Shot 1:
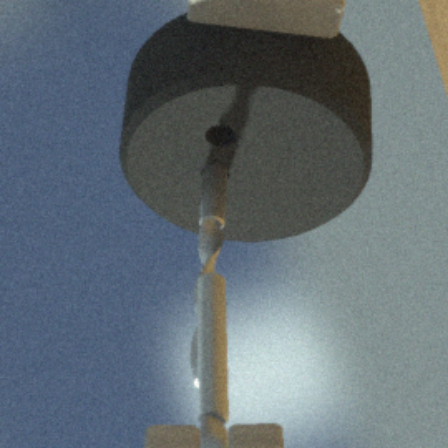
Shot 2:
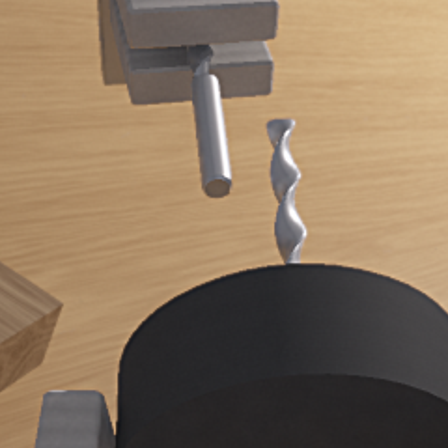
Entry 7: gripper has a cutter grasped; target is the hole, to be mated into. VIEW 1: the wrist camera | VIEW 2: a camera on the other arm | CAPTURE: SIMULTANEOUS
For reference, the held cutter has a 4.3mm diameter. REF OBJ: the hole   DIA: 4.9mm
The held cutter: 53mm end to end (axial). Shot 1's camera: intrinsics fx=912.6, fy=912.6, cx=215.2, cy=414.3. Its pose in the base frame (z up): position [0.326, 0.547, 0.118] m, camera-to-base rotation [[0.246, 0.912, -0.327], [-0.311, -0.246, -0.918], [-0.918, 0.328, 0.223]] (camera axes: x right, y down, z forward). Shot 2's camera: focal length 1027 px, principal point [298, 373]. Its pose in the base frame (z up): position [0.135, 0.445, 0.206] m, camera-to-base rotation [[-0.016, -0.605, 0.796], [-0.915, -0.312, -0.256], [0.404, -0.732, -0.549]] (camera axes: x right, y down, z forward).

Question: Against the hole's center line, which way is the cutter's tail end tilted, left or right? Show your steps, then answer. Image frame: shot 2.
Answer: Leading end at [217, 188]
30 mm back along its center line: [201, 60]
If it were straight, that would be at [212, 49]
The difference has a component of 11.2 px left
At about 6.48 px/mm, that's 11.2 / 6.48 = 1.7 mm
Its tail end leans asin(1.7 / 30) = 3° that way, so its leading end points right
=> Left

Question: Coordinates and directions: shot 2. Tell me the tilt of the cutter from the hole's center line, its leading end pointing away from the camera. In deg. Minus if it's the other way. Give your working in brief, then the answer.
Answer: Leading end at [217, 188]
30 mm back along its center line: [201, 60]
If it were straight, that would be at [212, 49]
The difference has a component of 10.5 px away from the camera
At about 5.36 px/mm, that's 10.5 / 5.36 = 2.0 mm
Its tail end leans asin(2.0 / 30) = 4° that way, so its leading end points towards the camera
=> -4
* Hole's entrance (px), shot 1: [220, 136]
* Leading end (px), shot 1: [211, 279]
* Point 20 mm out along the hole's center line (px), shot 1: [214, 238]
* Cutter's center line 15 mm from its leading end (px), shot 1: [212, 365]
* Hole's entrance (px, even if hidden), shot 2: [223, 349]
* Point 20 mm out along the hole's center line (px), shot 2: [219, 228]
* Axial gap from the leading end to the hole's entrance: 27.5 mm
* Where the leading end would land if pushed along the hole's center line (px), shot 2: [223, 349]
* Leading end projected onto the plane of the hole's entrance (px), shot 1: [220, 136]

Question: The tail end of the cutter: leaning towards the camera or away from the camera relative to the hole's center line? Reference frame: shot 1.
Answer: Towards
